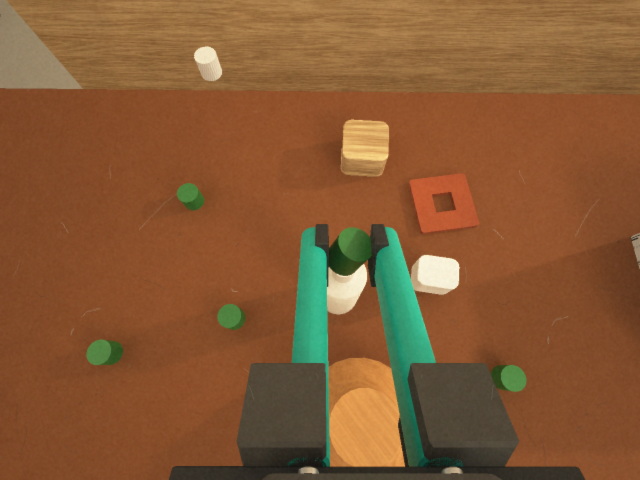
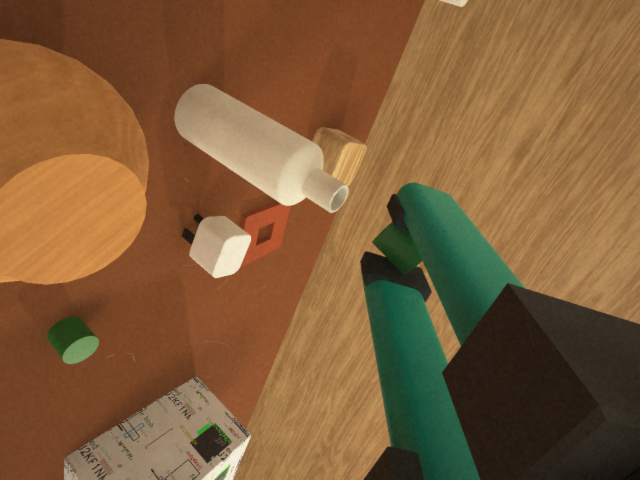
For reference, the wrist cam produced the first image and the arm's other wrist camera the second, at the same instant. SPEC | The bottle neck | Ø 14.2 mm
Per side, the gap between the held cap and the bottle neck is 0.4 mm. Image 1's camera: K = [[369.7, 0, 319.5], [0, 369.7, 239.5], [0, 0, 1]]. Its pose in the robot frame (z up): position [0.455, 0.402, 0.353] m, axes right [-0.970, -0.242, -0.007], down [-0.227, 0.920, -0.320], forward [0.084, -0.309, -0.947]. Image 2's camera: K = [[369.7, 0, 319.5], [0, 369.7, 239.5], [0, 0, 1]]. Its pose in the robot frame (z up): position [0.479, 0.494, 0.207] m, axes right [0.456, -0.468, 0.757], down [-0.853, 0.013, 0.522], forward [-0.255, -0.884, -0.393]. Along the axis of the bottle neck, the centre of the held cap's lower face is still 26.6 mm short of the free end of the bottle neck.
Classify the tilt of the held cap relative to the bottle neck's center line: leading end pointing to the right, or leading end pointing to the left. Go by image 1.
Left
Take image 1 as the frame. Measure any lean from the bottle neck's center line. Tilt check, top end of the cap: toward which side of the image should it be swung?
Left
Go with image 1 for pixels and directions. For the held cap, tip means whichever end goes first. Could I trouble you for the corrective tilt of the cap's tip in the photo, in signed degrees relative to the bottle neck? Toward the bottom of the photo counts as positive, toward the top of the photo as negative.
-9.7°
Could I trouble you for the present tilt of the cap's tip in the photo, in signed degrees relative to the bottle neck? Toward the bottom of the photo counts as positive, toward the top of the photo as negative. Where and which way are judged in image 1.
+9.7°
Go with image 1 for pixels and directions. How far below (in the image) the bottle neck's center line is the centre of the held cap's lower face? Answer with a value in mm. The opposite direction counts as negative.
3.7
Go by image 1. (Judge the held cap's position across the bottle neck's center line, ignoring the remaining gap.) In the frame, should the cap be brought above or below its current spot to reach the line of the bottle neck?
Above
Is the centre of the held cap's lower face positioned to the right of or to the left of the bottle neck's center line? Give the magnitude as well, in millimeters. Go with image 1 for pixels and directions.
Left, 2.7 mm
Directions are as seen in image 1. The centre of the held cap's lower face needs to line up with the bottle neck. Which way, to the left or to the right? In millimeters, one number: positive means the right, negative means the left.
2.7
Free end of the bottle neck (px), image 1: x=344, y=265
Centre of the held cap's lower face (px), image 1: x=342, y=259
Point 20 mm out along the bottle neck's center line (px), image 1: x=346, y=256
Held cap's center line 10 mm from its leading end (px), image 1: x=349, y=251
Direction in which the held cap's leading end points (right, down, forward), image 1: [-0.32, 0.46, 0.83]
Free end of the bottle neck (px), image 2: x=339, y=199
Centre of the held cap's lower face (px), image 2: x=387, y=226
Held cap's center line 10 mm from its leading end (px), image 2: x=405, y=243
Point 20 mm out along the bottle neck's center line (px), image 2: x=375, y=221
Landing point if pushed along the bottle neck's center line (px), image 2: x=336, y=194
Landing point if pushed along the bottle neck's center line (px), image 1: x=340, y=271
